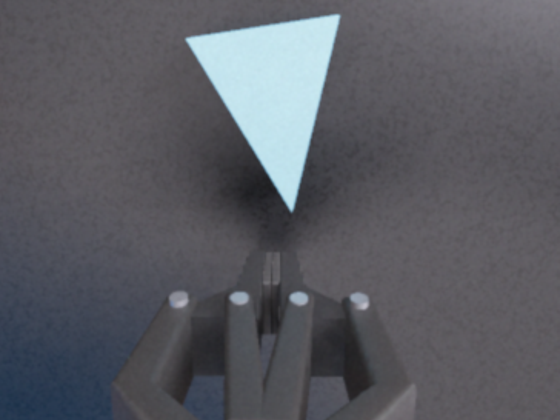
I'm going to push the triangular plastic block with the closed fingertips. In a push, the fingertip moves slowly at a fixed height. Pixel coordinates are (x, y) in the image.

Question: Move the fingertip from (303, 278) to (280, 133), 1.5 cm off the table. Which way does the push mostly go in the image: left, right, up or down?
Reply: up

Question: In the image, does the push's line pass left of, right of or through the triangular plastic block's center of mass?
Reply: Through it

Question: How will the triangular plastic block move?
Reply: It slides along with almost no turn.
